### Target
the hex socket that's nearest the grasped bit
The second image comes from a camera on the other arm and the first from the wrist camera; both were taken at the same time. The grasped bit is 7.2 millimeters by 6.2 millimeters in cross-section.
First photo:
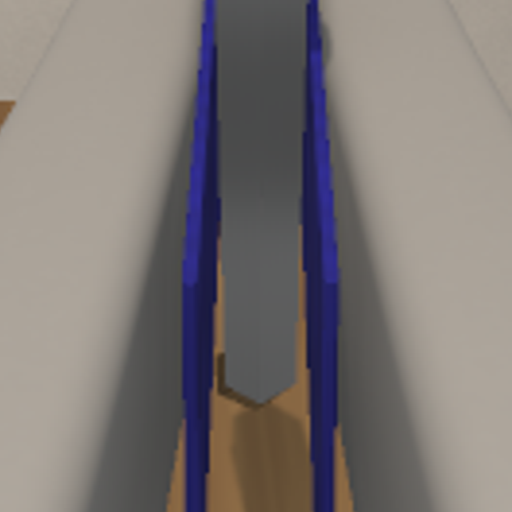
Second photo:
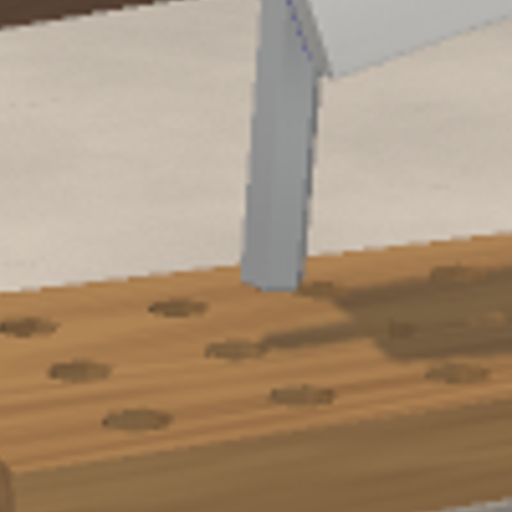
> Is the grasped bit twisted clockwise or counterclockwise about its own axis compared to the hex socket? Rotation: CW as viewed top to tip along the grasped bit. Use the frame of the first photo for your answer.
Clockwise
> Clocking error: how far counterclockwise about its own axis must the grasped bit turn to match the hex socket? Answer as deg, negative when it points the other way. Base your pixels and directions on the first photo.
+7
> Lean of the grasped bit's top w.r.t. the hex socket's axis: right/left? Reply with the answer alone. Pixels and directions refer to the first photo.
Left
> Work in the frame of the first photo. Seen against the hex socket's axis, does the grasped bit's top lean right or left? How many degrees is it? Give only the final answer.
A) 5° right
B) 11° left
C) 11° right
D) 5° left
D
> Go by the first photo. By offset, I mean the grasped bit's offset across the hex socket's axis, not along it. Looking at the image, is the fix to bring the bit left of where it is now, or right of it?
The fix is to bring it left.
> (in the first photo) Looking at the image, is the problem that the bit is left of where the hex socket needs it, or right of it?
It's right of it.
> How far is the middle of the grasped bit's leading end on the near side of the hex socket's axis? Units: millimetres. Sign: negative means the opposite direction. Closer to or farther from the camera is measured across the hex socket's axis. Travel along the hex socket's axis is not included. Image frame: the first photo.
+4
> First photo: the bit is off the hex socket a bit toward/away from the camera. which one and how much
toward, 4 mm
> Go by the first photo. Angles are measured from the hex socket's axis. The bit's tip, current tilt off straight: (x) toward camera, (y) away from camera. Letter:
y
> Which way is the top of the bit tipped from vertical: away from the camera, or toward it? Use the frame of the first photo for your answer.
toward
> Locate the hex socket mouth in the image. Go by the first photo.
(250, 373)
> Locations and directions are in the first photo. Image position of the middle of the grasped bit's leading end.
(260, 367)
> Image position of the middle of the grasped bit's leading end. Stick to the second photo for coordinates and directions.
(271, 282)
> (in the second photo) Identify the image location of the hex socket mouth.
(237, 350)
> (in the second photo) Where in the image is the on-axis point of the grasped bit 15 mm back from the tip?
(282, 148)
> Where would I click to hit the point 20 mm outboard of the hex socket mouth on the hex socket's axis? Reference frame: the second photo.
(237, 168)
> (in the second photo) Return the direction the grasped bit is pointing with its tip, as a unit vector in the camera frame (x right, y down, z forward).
[-0.10, 0.93, 0.35]
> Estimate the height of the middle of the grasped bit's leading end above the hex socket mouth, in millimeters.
7
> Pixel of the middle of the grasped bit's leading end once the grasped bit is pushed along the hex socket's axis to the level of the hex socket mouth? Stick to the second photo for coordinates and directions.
(271, 346)
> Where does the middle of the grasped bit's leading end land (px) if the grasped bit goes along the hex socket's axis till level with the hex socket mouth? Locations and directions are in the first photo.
(252, 412)
